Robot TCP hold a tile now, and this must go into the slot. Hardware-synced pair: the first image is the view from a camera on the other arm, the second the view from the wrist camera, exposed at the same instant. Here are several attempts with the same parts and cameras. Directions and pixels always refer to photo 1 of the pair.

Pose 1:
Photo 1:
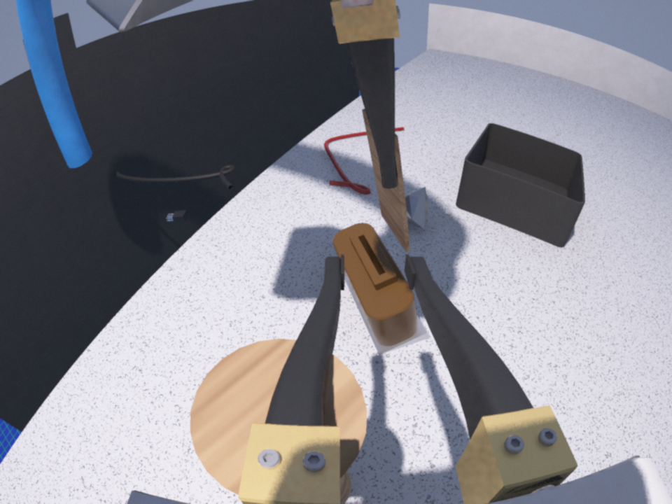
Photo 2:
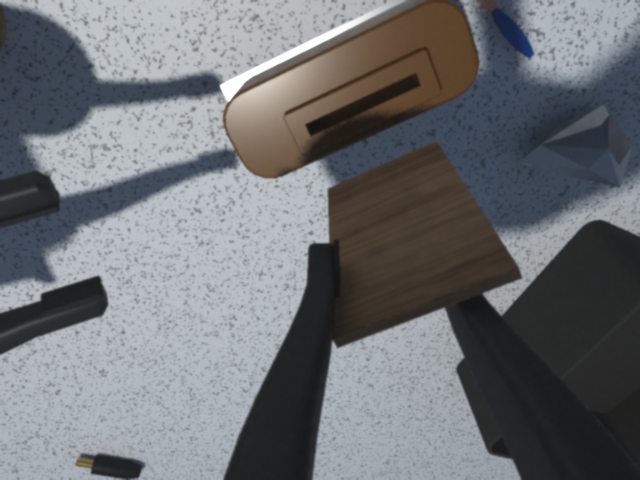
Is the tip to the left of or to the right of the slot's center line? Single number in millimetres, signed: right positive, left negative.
20
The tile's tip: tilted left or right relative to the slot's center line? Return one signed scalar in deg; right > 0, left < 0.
-2
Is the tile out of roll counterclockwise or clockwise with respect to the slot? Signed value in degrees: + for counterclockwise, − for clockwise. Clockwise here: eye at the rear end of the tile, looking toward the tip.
0
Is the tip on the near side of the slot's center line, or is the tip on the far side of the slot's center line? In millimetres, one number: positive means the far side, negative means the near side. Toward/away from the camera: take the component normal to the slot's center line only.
3
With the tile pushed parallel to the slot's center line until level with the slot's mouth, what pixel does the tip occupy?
[397, 244]

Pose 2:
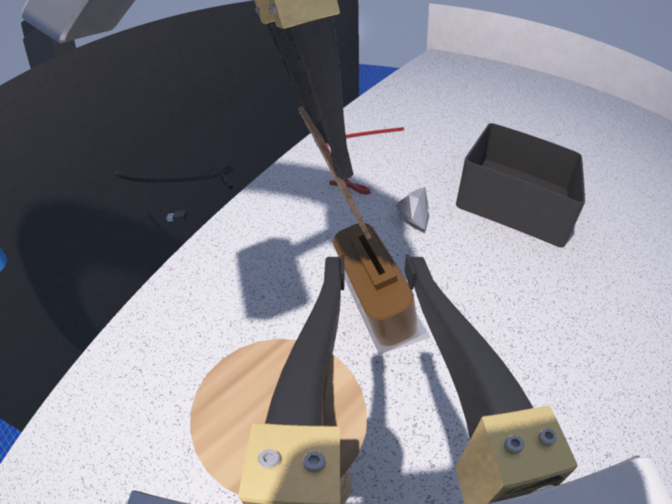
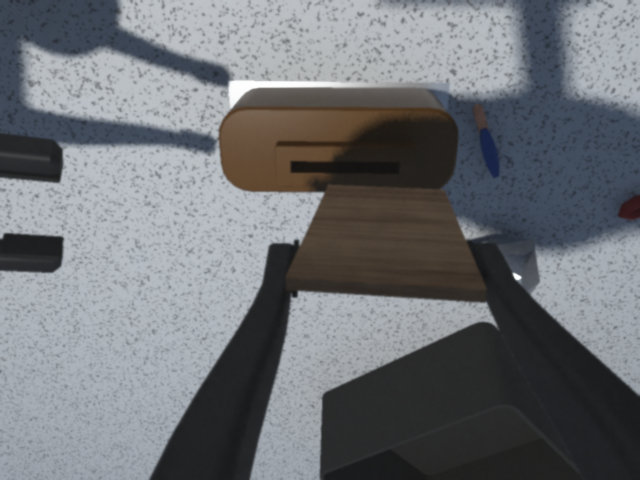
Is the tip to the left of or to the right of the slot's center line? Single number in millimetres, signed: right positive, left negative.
-2
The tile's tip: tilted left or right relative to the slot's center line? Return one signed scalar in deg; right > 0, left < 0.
7
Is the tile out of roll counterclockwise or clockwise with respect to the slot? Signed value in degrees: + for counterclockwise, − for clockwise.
-1
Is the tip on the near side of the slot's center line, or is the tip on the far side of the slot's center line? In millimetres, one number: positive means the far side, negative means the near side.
14
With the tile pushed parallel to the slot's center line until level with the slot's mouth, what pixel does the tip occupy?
[365, 241]

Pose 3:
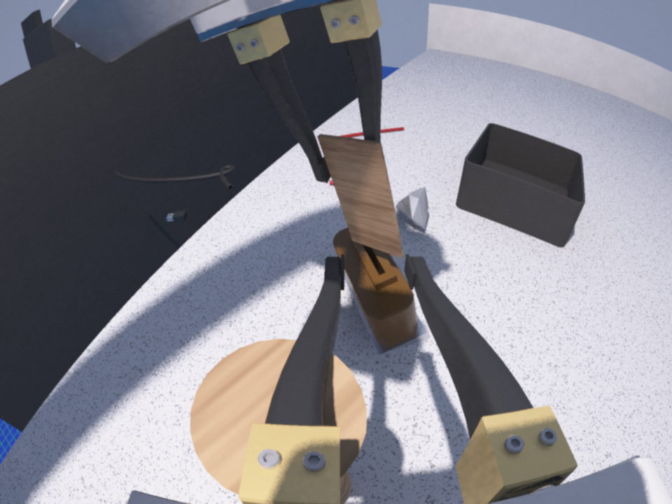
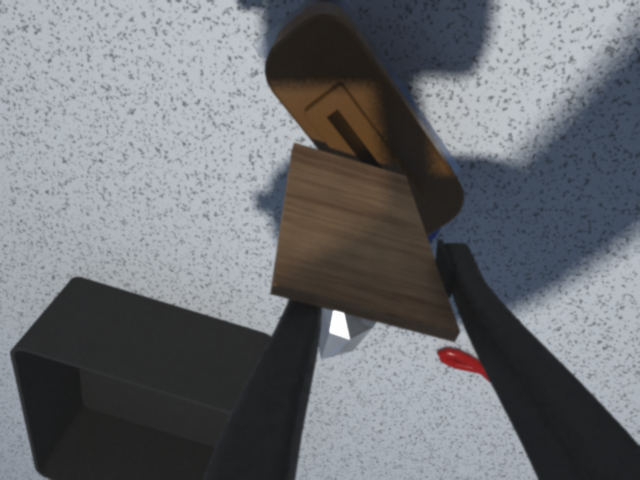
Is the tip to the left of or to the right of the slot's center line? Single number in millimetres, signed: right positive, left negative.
5
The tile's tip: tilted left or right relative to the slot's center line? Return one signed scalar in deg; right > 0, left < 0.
0
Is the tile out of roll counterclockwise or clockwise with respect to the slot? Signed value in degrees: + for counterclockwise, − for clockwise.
35
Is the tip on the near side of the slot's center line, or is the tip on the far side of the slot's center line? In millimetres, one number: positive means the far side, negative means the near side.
-5
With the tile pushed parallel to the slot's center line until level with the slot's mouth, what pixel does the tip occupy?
[379, 256]
